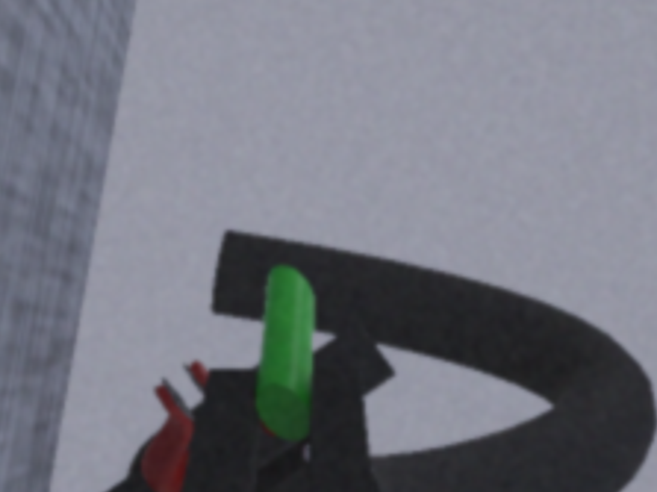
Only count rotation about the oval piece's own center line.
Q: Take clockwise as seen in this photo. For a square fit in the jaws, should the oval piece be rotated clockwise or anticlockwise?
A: clockwise

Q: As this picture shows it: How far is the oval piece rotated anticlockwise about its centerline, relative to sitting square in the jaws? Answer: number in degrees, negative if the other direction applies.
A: +30
